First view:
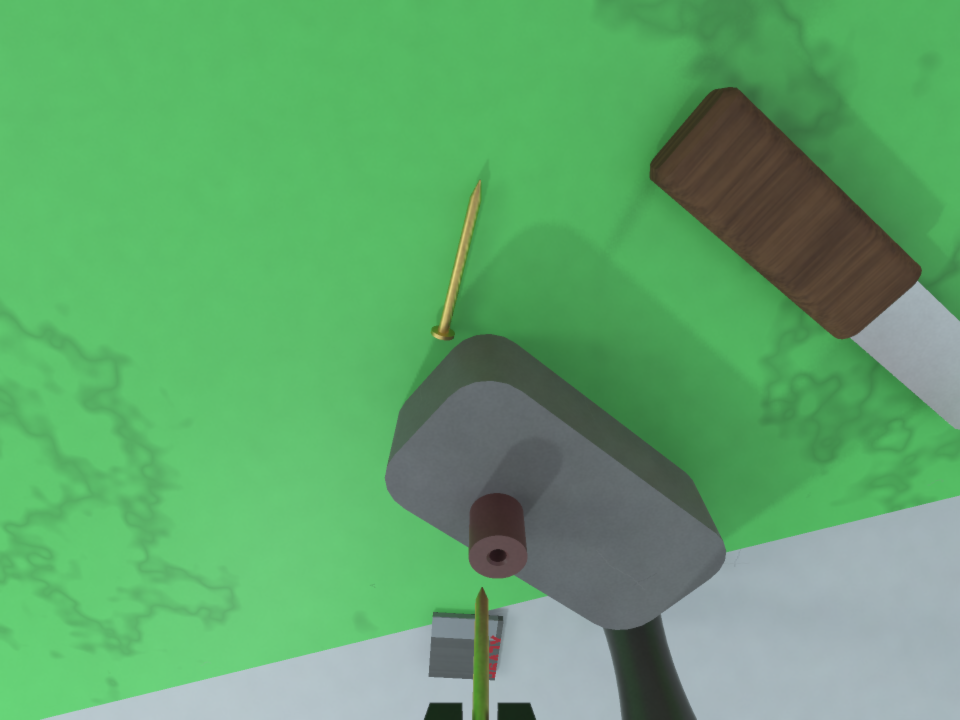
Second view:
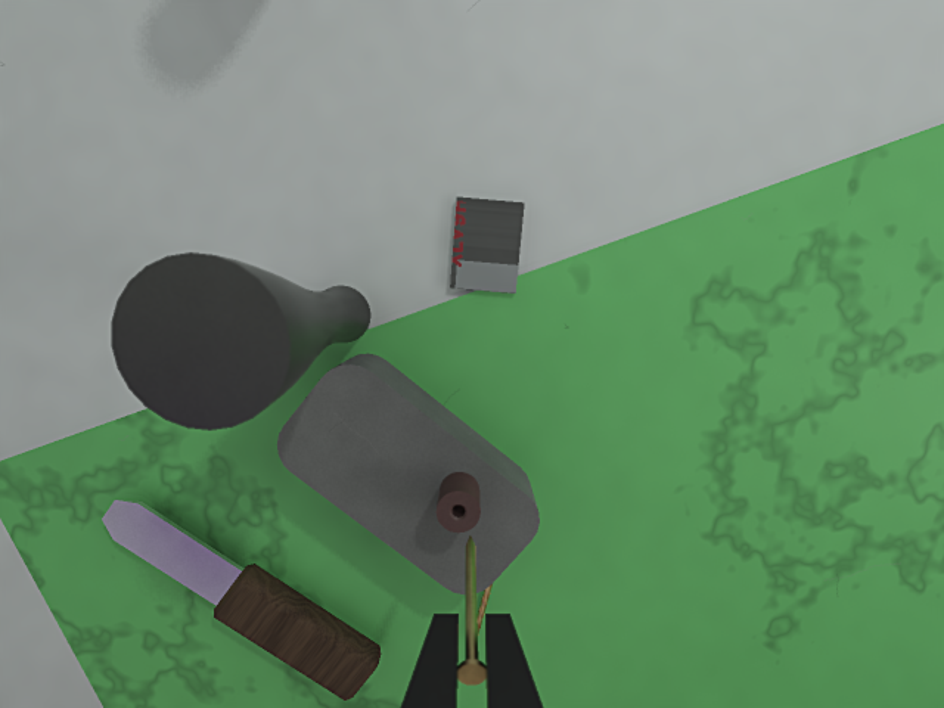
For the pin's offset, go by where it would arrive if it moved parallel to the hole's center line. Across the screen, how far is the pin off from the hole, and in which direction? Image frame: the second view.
4 mm to the right

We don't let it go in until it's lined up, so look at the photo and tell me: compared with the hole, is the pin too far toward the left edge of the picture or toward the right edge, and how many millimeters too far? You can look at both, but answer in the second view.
Toward the right edge, 4 mm

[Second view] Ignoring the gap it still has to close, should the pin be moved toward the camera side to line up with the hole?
Yes

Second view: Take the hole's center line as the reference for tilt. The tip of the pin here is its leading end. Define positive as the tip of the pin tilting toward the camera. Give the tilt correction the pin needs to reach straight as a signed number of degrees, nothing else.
-10

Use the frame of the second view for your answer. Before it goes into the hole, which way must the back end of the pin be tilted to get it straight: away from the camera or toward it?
The back end must be tilted 10° toward the camera.

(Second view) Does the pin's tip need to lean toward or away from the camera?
It needs to lean away from the camera.
